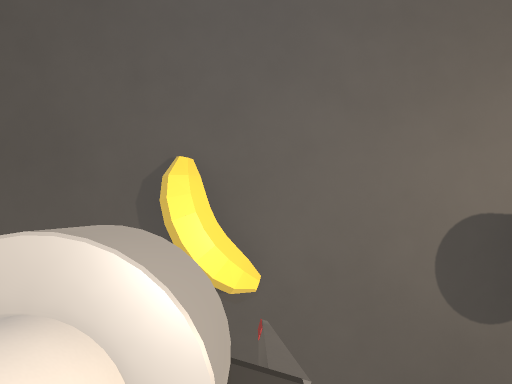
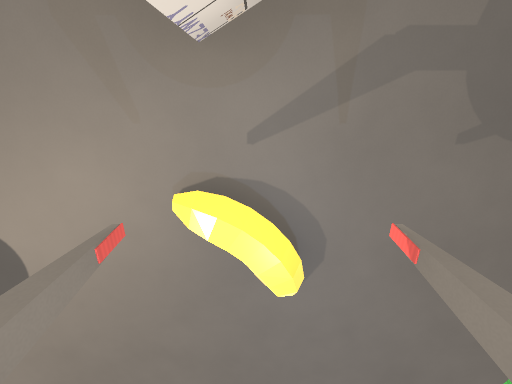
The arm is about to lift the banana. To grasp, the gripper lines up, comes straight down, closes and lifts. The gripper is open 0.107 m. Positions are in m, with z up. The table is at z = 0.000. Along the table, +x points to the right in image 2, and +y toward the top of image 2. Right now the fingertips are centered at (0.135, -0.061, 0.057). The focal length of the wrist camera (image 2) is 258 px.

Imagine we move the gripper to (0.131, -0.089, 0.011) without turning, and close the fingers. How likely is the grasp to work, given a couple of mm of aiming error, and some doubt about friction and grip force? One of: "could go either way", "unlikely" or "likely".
could go either way

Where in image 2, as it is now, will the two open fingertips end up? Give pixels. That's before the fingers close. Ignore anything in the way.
(162, 231) and (338, 231)

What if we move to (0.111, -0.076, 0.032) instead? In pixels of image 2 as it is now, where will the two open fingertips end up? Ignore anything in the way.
(105, 230) and (314, 230)

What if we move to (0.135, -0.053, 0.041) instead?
(137, 194) and (377, 194)

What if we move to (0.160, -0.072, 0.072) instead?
(178, 276) and (474, 276)

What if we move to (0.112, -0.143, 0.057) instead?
(111, 366) and (317, 366)

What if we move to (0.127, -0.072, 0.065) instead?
(100, 264) and (375, 264)

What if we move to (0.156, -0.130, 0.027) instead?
(204, 303) and (380, 303)

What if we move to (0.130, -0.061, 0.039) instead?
(132, 210) and (362, 210)
